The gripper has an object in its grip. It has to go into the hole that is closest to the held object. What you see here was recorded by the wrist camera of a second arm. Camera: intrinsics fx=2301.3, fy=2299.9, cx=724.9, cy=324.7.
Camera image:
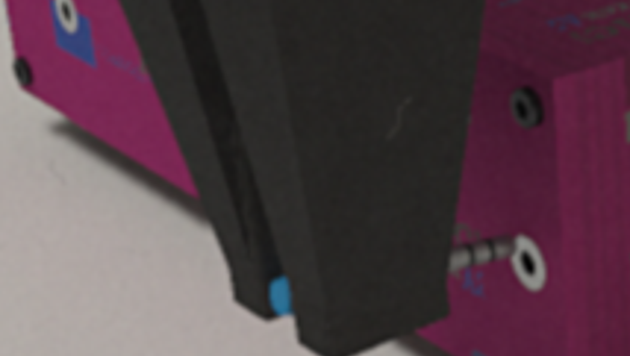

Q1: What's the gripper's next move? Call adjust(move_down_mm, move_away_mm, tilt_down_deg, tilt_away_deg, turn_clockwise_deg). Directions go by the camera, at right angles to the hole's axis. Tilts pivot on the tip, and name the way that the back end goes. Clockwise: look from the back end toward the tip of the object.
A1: adjust(3.4, 1.9, 6, 2, 0)
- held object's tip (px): [512, 244]
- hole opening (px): [528, 263]
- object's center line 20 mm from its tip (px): [396, 271]
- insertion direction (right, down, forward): [0.76, -0.31, 0.57]
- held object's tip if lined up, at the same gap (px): [514, 268]
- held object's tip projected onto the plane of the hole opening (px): [526, 239]
